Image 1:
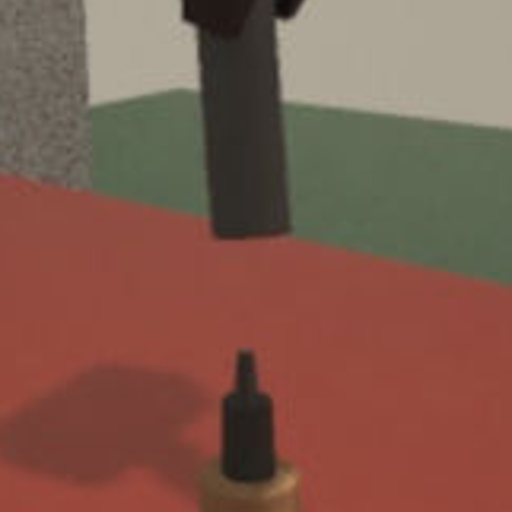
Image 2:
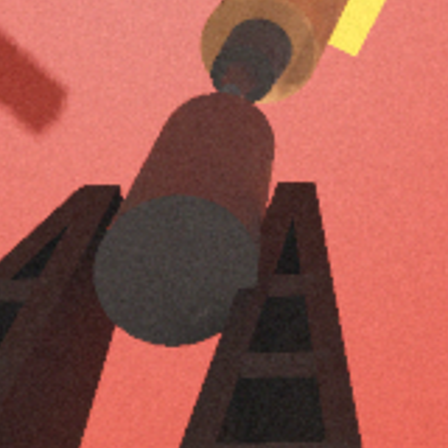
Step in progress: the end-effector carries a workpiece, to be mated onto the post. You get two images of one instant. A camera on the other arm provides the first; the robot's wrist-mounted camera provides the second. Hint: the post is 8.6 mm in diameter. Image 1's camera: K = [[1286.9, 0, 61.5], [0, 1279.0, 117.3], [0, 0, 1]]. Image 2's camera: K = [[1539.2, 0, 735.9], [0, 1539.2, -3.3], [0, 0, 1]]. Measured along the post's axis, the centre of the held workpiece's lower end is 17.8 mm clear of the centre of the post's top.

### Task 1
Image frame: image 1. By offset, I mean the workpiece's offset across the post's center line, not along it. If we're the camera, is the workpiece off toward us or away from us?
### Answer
away from us

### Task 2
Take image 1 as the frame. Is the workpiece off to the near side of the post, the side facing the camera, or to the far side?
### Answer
far

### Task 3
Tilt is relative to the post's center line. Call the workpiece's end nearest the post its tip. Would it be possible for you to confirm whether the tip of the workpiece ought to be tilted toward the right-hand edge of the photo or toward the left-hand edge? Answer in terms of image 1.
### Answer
It ought to be tilted toward the left-hand edge.

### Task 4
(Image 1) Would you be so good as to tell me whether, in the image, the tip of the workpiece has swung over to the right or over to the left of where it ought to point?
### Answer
It has swung 2.7° over to the right.

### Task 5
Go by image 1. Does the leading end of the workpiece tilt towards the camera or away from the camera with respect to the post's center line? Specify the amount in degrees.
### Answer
towards, 11.0°
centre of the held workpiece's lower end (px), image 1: (251, 235)
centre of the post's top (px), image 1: (245, 351)
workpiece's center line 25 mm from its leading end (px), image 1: (239, 70)
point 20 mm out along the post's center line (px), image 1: (241, 224)
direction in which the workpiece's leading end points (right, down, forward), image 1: [0.07, 1.00, -0.01]
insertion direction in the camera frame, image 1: [0.05, 0.98, 0.18]
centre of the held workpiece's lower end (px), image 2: (217, 146)
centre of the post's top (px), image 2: (230, 94)
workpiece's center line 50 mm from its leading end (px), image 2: (177, 271)
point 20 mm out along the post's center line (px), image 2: (194, 150)
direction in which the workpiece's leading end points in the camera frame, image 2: [-0.26, -0.10, 0.96]
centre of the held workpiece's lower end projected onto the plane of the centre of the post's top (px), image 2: (247, 97)
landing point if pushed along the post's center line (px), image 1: (254, 348)
